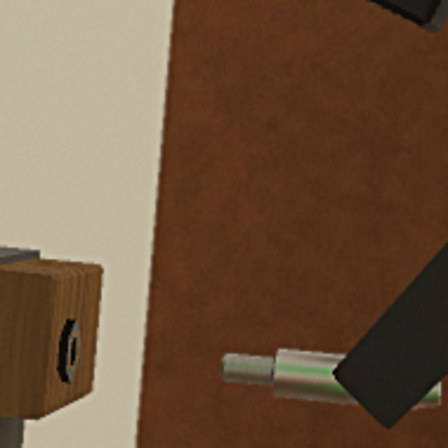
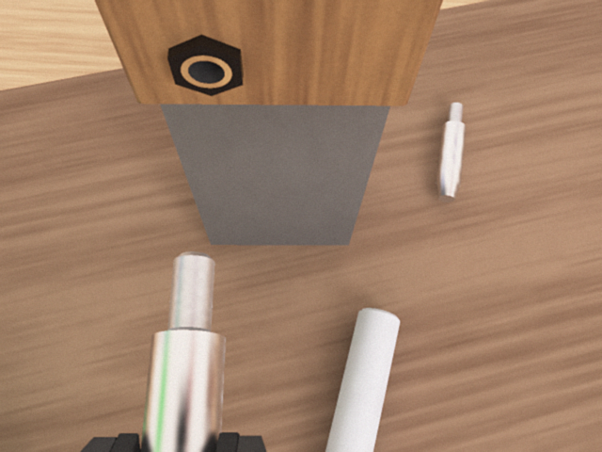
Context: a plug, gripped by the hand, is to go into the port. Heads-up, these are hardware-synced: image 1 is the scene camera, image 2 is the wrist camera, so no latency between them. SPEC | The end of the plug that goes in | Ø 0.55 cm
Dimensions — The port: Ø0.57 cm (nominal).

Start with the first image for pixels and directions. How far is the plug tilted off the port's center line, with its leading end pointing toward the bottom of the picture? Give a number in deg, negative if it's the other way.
0
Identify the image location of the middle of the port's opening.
[73, 351]
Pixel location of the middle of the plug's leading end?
[222, 366]
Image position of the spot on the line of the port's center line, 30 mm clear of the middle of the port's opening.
[220, 366]
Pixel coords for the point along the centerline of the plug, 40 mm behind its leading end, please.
[423, 388]
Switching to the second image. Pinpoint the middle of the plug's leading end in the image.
[194, 256]
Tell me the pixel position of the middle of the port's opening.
[206, 72]
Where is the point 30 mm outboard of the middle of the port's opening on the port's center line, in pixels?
[193, 253]
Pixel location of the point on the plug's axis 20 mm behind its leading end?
[183, 411]
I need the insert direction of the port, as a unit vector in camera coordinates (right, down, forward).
[-0.01, -0.93, 0.38]
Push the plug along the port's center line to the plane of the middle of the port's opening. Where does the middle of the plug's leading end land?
[207, 72]
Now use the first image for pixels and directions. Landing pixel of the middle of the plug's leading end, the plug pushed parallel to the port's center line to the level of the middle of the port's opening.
[73, 351]
